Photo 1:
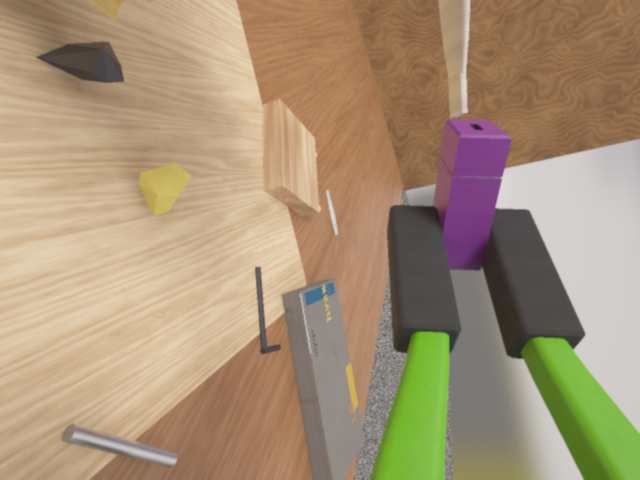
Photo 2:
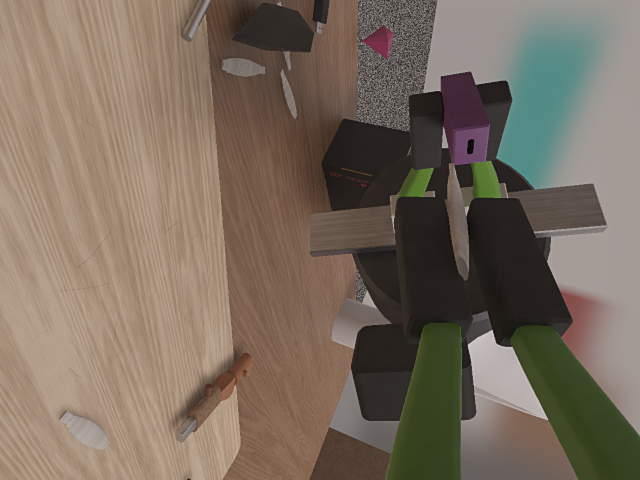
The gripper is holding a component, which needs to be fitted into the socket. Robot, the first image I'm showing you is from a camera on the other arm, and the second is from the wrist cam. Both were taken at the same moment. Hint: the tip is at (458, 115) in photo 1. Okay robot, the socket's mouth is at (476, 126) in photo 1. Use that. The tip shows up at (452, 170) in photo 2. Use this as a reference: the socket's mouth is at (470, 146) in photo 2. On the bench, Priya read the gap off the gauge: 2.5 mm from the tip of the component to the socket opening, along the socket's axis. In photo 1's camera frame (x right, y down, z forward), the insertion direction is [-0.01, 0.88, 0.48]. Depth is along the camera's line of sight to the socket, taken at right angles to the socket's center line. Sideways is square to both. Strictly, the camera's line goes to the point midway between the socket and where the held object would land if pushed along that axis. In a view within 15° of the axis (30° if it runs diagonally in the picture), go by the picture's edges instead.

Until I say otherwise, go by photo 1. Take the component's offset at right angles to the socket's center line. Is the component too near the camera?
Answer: Yes
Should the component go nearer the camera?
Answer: No
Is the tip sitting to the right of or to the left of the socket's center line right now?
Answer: left
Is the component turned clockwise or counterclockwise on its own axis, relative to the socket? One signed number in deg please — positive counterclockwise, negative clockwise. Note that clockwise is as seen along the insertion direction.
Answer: +12
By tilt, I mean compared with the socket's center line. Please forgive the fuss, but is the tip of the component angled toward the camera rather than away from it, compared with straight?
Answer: Yes
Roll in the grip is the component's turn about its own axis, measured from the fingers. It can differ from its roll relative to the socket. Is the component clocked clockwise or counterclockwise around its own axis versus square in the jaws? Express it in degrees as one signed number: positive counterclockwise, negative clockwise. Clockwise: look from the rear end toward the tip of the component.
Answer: +21
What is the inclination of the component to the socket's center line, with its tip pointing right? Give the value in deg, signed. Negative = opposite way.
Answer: +12
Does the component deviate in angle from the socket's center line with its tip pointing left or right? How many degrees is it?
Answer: 12° right
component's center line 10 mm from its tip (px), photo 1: (455, 44)
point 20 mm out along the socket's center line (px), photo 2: (488, 209)
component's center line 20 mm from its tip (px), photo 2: (456, 206)
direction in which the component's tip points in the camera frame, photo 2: [0.23, -0.48, 0.85]
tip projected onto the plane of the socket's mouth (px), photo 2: (451, 163)
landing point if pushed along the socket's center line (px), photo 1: (455, 133)
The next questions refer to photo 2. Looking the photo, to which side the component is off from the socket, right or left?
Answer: Left
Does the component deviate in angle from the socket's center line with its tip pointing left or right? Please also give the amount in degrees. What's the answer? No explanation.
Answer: 1° right
